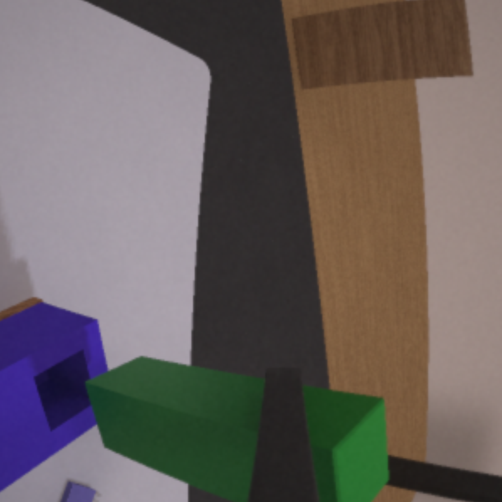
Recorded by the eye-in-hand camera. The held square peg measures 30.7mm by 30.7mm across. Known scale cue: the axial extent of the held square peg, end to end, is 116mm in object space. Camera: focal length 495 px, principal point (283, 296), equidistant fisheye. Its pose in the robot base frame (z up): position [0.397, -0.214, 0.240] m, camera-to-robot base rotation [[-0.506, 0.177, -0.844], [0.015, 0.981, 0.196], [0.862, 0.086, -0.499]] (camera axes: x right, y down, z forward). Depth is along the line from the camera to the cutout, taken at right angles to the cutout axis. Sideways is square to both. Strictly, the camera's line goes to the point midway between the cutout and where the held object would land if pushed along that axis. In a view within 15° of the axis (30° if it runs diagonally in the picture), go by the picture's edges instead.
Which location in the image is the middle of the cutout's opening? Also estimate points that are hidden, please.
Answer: (66, 390)
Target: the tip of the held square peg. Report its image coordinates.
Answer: (121, 400)
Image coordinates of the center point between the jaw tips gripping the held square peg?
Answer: (283, 426)
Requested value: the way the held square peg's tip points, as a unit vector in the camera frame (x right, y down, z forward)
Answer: [-0.81, -0.04, 0.59]
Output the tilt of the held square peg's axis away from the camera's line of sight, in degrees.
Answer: 37.5°
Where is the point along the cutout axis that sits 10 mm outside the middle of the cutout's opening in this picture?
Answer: (78, 396)
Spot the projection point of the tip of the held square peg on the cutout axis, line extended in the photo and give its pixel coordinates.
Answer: (118, 415)
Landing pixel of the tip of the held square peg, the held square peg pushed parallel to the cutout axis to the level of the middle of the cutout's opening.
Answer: (68, 377)
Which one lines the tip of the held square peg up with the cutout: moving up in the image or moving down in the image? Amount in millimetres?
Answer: down, 6.3 mm
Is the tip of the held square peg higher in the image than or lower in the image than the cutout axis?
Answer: higher
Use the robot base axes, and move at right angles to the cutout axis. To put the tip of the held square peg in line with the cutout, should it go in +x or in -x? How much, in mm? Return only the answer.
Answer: +x, 2.1 mm
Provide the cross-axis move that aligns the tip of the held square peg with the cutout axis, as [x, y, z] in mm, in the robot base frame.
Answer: [2.1, 6.3, -0.5]
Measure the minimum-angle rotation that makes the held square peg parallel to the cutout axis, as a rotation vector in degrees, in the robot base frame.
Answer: [-8, -6, 0]
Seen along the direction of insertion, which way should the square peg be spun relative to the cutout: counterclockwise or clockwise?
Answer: It should be spun counterclockwise.
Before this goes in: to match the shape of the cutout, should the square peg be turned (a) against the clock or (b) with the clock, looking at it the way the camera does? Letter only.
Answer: a
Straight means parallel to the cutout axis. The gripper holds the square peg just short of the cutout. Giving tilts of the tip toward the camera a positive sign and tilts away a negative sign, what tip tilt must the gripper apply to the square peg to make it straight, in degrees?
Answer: +10.0°
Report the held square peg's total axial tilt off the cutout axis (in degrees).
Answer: 10.4°
